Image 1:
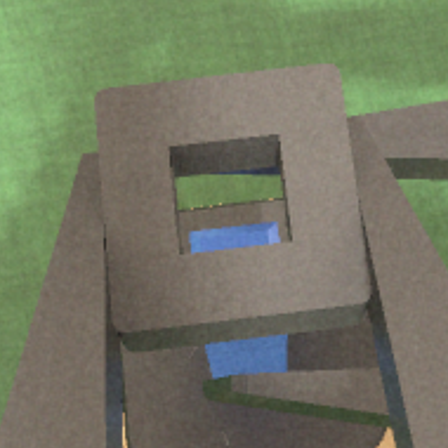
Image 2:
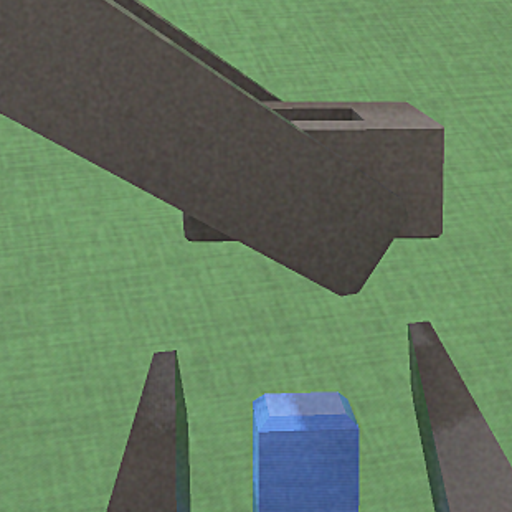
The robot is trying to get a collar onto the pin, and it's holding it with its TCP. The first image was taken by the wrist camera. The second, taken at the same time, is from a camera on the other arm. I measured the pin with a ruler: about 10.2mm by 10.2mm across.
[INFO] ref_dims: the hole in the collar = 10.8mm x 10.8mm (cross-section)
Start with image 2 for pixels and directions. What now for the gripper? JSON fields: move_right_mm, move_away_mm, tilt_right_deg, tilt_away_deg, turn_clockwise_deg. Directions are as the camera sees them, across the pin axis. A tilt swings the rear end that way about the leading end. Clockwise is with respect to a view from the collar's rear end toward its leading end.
{"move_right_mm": 0.1, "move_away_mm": 0.1, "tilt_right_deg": 0, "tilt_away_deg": 0, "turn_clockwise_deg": 0}
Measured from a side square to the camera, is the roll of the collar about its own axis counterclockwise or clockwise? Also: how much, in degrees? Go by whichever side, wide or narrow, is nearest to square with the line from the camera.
5 degrees counterclockwise
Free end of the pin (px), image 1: (237, 267)
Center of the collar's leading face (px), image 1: (233, 222)
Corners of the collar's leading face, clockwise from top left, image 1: (104, 123), (335, 97), (367, 324), (124, 354)
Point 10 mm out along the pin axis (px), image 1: (235, 245)
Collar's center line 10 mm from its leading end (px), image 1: (229, 194)
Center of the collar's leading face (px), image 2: (304, 217)
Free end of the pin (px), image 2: (304, 403)
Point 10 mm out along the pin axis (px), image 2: (304, 309)
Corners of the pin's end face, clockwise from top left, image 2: (264, 394), (337, 391), (346, 413), (269, 416)
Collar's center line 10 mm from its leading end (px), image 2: (304, 118)
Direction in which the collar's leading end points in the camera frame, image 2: [-0.01, 0.98, 0.21]
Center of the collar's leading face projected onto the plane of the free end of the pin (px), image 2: (303, 403)
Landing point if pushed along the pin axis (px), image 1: (238, 267)
